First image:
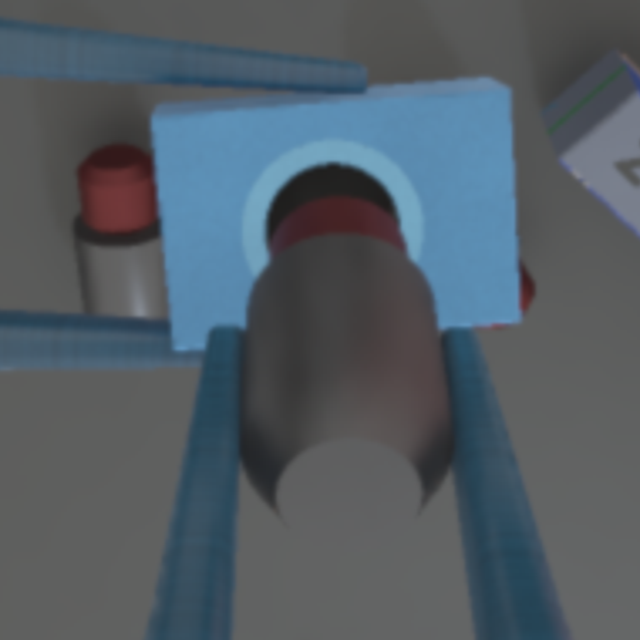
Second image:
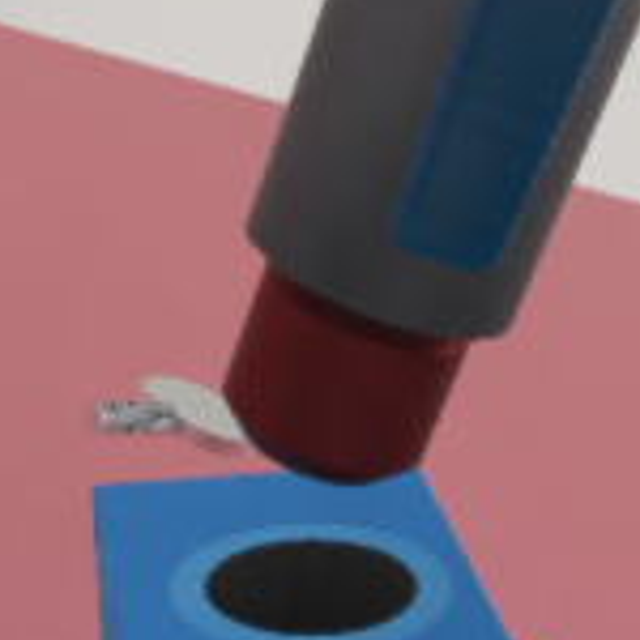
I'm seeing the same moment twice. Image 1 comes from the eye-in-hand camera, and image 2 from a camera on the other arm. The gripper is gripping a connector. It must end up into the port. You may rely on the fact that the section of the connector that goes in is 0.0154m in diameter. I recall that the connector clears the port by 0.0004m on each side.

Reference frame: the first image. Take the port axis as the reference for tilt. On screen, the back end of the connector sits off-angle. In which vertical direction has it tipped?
Down
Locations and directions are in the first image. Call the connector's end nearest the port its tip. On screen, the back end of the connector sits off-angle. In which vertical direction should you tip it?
Up
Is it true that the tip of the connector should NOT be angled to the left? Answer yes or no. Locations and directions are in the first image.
no
